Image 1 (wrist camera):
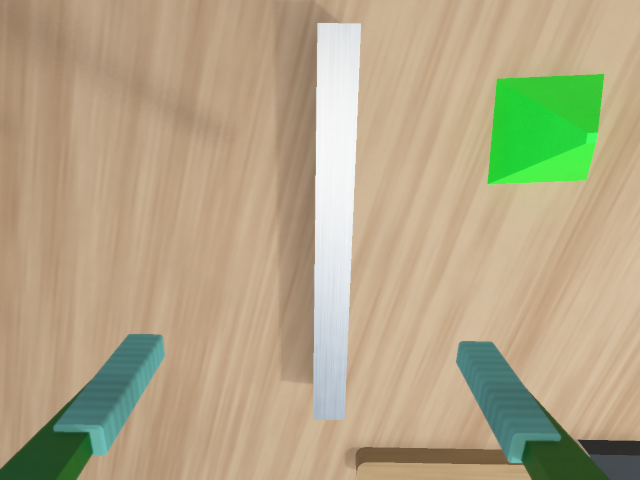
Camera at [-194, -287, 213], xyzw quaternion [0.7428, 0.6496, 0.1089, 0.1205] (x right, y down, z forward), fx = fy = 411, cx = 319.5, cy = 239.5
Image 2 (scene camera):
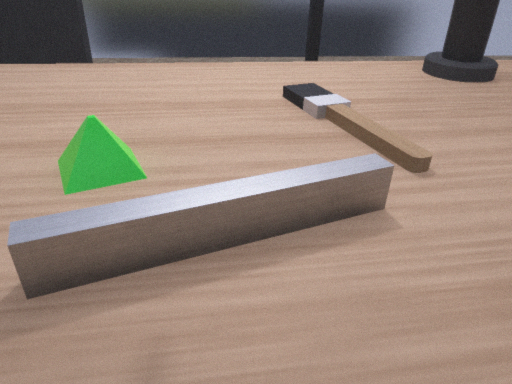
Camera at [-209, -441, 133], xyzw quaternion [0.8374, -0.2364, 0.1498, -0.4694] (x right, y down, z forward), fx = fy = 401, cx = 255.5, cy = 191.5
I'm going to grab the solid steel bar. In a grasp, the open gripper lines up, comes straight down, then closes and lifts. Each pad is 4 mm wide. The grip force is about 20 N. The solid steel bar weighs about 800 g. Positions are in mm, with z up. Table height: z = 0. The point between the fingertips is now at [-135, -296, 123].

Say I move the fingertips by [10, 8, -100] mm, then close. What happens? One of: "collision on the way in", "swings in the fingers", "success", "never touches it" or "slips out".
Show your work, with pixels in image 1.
Open fingertips: [258, 245] and [409, 249]
Their height above the table: 23 mm
Way in: clear.
The fingers overlap it by 7 mm from their tips.
Width at the pads: 16 mm
Once gripped, the pads press on it head-on.
Weight: about 800 g
Center of mass: [332, 243], 2 mm horizontally from the middle of where it's gripped
The pads can hold that.
Answer: success
